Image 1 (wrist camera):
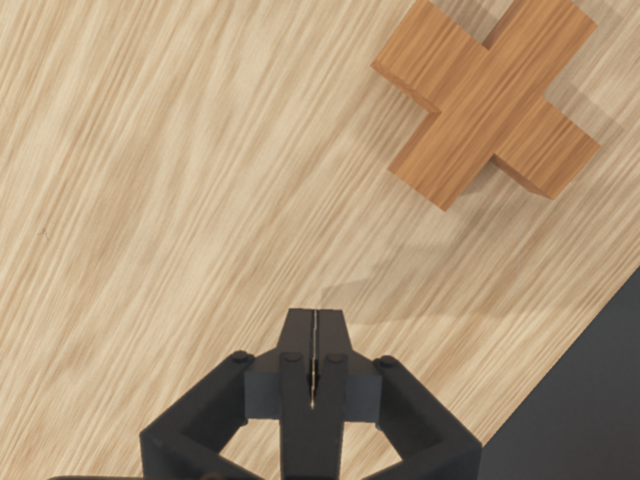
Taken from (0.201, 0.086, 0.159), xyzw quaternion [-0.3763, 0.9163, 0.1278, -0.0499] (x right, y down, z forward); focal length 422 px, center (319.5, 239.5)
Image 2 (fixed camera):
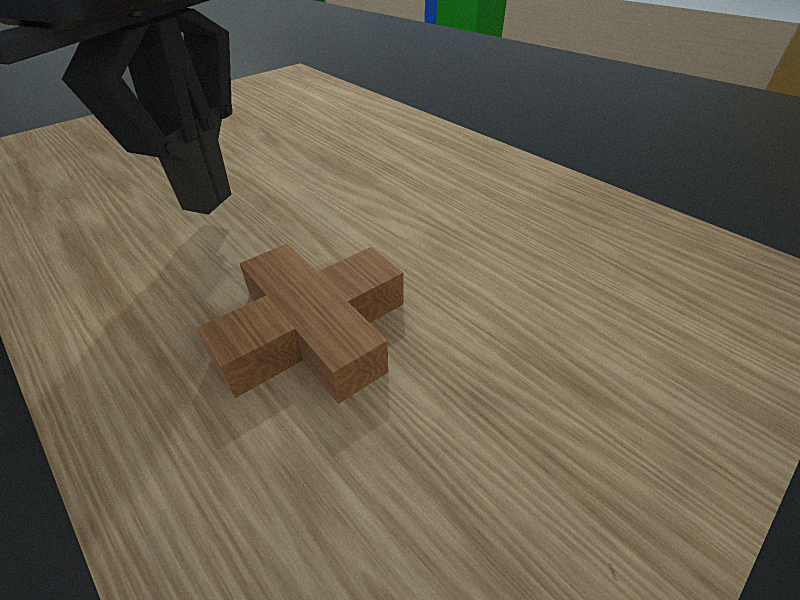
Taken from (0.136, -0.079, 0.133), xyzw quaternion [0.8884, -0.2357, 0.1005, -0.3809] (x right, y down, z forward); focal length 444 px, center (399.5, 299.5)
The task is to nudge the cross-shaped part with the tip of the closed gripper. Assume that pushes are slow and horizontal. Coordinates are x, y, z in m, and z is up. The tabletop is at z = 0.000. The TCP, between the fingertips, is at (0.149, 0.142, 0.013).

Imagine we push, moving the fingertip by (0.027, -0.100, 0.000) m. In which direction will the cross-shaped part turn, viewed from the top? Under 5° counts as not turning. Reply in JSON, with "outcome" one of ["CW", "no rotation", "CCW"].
{"outcome": "CW"}

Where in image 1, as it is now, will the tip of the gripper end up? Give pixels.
(470, 75)

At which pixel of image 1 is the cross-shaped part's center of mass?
(481, 104)

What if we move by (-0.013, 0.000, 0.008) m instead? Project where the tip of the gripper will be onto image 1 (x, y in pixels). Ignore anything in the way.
(340, 359)

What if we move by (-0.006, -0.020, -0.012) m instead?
(360, 290)

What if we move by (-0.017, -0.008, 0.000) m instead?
(360, 341)

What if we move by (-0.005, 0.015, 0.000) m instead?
(297, 359)
